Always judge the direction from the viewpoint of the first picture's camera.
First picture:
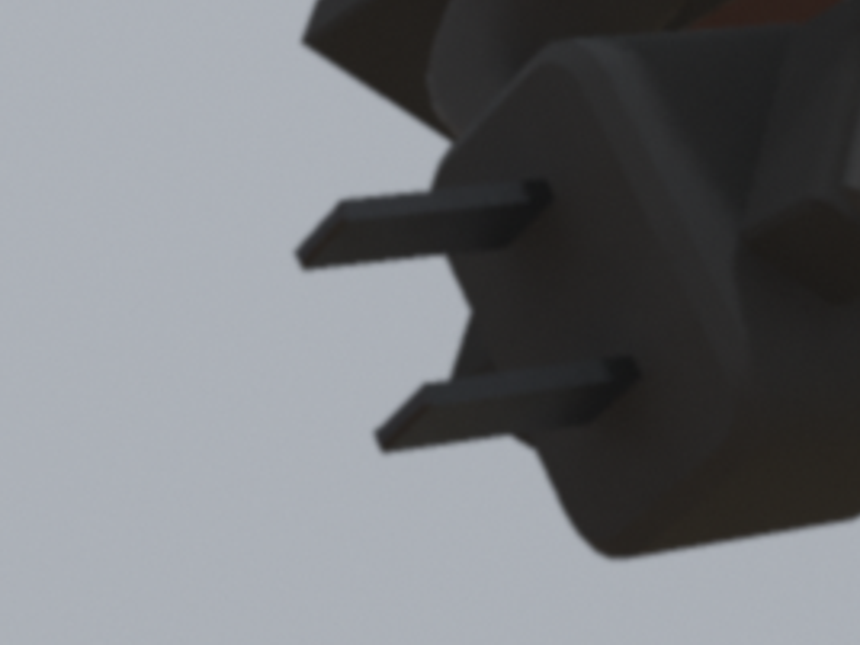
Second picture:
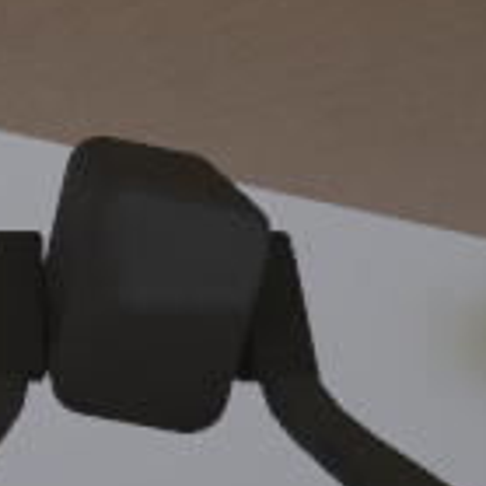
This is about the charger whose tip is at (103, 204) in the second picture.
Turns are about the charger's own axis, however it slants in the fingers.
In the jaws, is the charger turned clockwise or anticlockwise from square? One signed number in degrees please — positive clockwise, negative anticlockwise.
-11.4
